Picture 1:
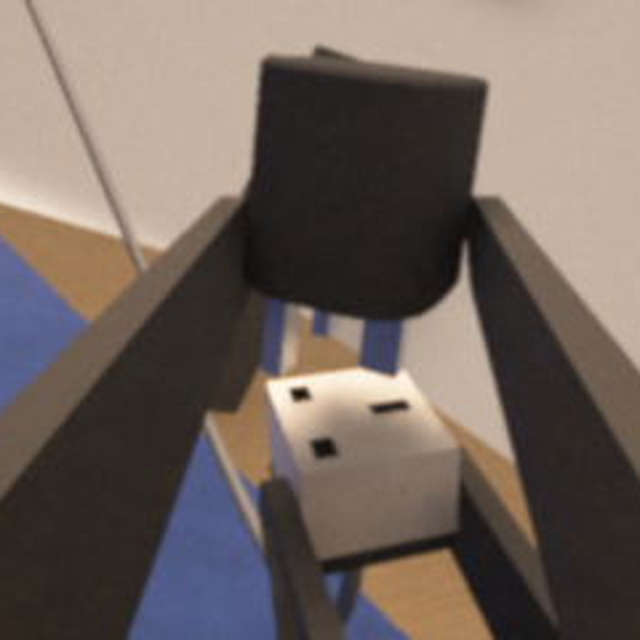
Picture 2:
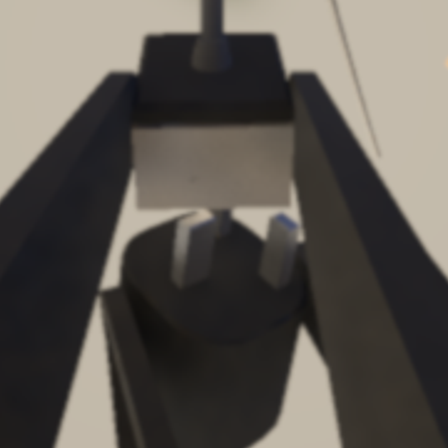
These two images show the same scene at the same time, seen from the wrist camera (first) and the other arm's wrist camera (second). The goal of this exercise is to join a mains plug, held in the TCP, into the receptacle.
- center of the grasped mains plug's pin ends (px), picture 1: (345, 362)
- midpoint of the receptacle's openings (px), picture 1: (355, 412)
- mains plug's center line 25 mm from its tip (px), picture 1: (359, 243)
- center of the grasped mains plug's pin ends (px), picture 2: (223, 207)
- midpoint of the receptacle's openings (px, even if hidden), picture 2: (212, 159)
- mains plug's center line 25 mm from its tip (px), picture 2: (210, 290)
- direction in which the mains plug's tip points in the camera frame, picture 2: [0.13, -0.90, -0.42]
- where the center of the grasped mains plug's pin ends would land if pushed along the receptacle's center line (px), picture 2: (223, 162)
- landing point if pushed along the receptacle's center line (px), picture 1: (345, 416)
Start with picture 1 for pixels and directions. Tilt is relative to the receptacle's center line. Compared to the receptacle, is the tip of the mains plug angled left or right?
Left.
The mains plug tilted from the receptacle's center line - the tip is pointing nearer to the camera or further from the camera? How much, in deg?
2° nearer
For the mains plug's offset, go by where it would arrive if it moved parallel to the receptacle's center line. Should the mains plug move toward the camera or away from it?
away
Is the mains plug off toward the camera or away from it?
toward
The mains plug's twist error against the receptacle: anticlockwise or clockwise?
The twist error is clockwise.
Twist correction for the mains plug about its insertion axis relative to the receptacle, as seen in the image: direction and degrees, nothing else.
counterclockwise 38°
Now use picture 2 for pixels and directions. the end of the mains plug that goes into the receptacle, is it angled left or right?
right
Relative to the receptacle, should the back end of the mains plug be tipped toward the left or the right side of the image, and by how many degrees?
Toward the right side, 7 degrees
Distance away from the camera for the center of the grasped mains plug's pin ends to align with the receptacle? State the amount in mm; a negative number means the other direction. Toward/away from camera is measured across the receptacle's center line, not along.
1.2
